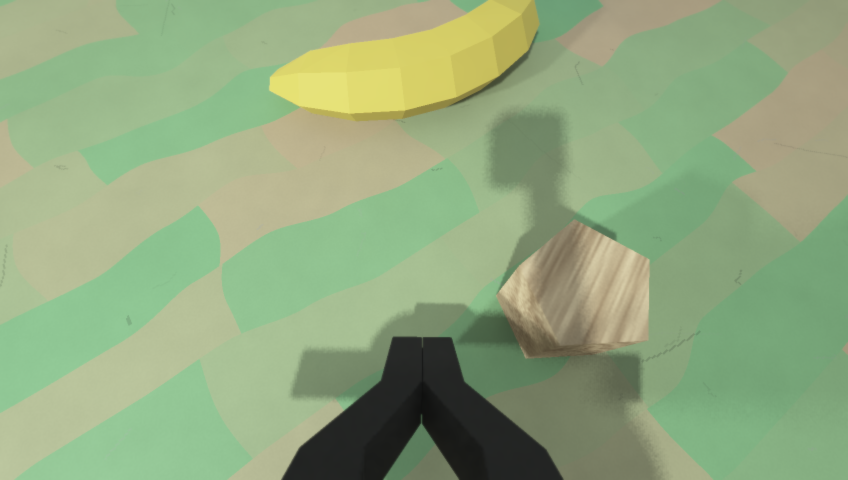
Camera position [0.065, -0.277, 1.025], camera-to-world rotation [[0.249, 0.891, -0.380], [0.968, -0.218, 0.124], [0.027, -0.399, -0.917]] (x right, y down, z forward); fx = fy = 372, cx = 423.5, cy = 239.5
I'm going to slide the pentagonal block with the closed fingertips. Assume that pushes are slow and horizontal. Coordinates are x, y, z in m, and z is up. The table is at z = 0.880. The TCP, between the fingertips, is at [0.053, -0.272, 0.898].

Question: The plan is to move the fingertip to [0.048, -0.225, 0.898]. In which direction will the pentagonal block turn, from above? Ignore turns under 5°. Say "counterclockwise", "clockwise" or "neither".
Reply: neither

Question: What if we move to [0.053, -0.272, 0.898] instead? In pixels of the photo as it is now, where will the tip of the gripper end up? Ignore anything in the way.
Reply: [421, 357]

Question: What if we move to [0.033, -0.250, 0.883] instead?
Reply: [461, 295]

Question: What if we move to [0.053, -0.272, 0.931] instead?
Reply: [424, 343]
